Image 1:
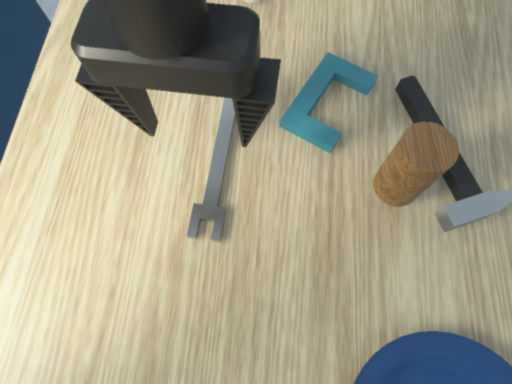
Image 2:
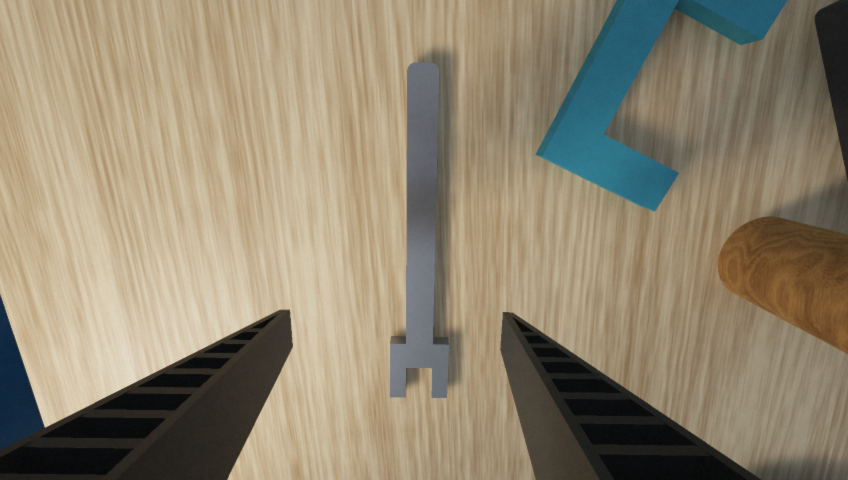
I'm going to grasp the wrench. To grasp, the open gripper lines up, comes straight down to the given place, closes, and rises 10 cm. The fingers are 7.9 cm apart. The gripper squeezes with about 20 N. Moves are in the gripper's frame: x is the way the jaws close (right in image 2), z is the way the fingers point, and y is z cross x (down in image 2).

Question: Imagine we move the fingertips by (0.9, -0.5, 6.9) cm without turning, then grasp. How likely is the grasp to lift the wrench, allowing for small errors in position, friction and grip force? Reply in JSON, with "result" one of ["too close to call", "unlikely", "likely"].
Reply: {"result": "likely"}
